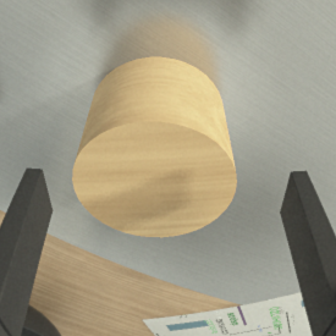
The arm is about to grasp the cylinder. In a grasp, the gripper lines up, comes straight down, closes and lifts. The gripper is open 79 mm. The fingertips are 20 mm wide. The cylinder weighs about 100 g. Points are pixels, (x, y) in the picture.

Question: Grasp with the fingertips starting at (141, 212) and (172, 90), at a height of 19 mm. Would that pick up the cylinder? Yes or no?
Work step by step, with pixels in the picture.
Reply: Way in: a finger hits the cylinder at (202, 132).
Answer: No
